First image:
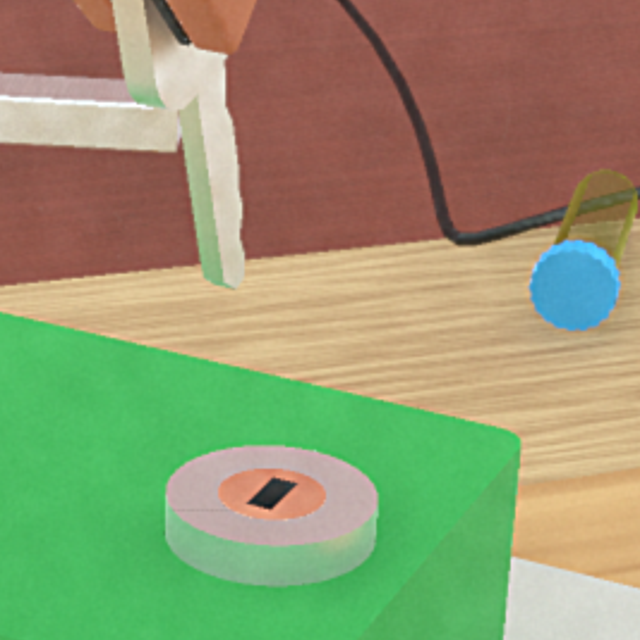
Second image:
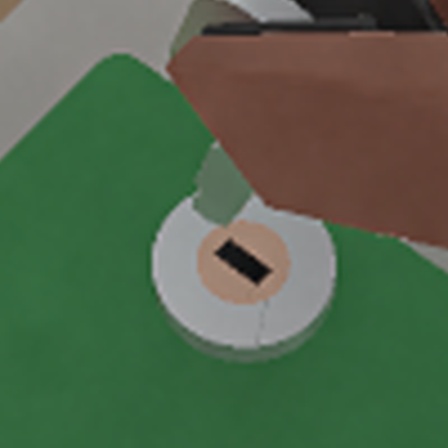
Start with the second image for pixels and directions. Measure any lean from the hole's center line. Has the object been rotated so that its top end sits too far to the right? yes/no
yes

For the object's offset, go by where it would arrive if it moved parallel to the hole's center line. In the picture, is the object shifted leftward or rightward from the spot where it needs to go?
It's shifted leftward.

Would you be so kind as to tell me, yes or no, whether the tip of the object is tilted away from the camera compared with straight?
Yes

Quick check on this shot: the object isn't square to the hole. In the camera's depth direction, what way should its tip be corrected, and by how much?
Toward the camera, 12°

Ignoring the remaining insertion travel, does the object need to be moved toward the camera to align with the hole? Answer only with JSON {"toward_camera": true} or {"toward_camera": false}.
{"toward_camera": false}
